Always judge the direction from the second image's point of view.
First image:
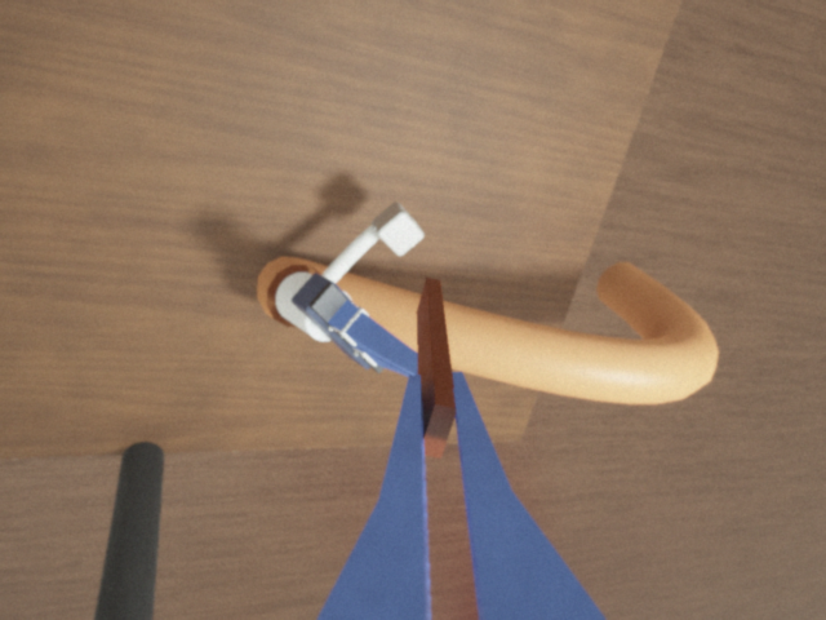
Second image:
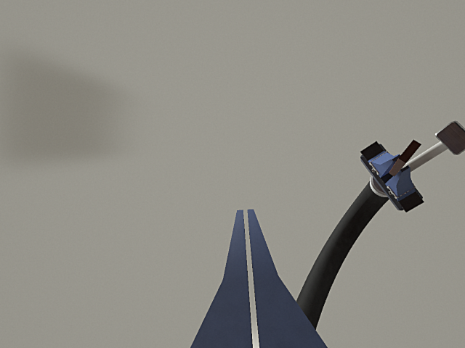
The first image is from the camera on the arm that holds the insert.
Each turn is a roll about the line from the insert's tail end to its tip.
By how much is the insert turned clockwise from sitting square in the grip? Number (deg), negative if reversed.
-19.4

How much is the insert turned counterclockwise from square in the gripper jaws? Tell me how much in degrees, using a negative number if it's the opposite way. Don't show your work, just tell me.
19.4
